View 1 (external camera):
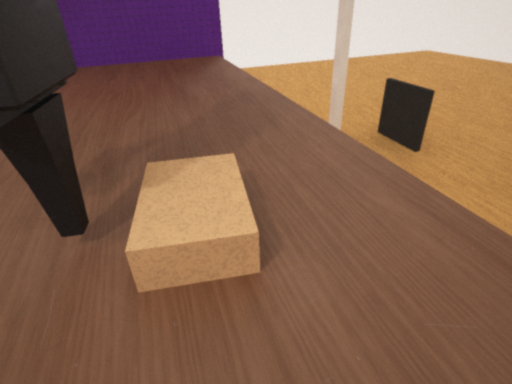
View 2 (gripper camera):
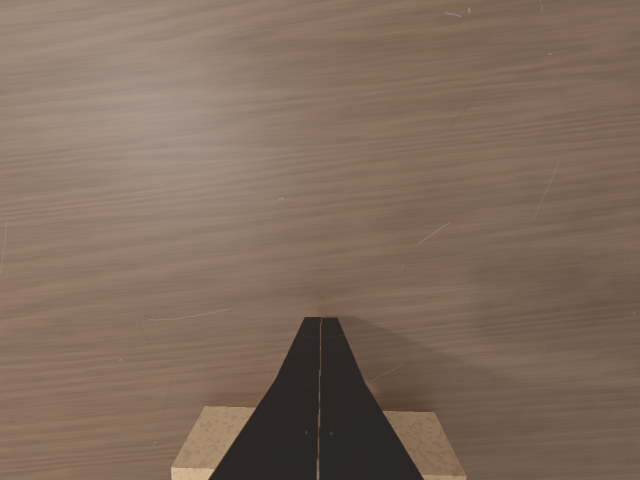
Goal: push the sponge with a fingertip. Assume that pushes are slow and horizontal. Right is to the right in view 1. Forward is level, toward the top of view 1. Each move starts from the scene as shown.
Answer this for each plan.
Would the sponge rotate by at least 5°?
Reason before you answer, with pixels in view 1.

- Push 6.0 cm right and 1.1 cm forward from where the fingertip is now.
Center of mass: [195, 209]
Path: [76, 230] to [178, 217]
The line of the push goes through the center of mass.
That leaves almost no lever to turn it.
Answer: No.

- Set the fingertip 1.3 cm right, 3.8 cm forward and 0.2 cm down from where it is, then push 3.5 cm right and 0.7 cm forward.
Center of mass: [195, 209]
Path: [121, 199] to [172, 193]
Looking along the push, its line passes 3.5 cm left of the center of mass.
Pushing on the left turns it clockwise.
Answer: Yes.

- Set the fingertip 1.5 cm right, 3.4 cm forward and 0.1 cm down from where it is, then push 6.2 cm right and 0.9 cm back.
Center of mass: [195, 209]
Path: [121, 201] to [207, 205]
Looking along the push, its line passes 1.3 cm left of the center of mass.
Pushing on the left turns it clockwise.
Answer: Yes.

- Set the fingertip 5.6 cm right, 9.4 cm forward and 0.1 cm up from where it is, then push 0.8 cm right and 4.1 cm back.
Center of mass: [195, 209]
Path: [193, 159] to [194, 182]
The line of the push goes through the center of mass.
That leaves almost no lever to turn it.
Answer: No.

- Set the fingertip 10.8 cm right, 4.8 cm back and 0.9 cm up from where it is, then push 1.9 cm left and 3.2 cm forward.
Center of mass: [195, 209]
Path: [251, 274] to [218, 232]
The line of the push goes through the center of mass.
That leaves almost no lever to turn it.
Answer: No.
